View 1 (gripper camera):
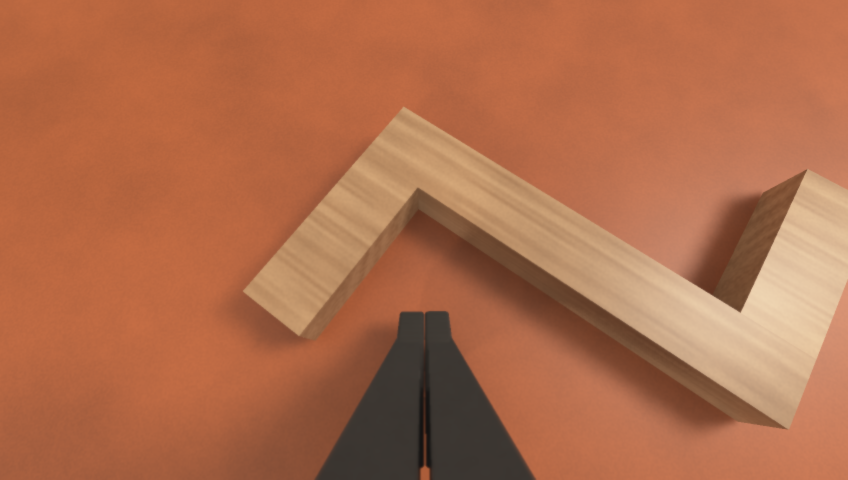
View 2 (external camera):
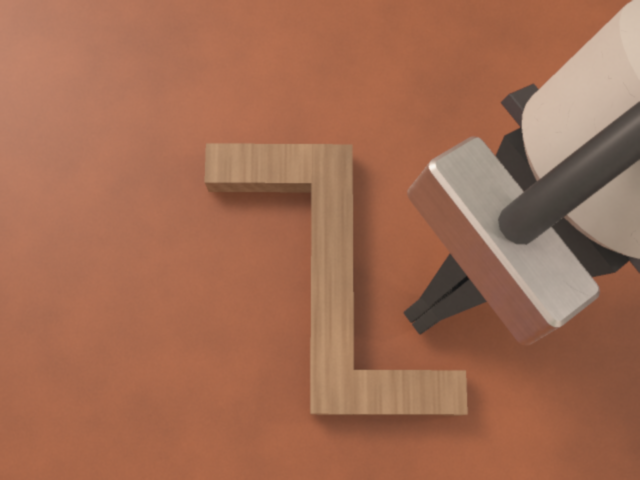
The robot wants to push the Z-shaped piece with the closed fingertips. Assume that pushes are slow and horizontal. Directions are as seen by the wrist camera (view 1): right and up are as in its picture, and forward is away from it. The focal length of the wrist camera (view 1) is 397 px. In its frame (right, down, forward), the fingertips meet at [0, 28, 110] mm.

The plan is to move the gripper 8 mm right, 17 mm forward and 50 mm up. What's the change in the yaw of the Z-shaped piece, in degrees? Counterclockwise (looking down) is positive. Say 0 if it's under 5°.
-14
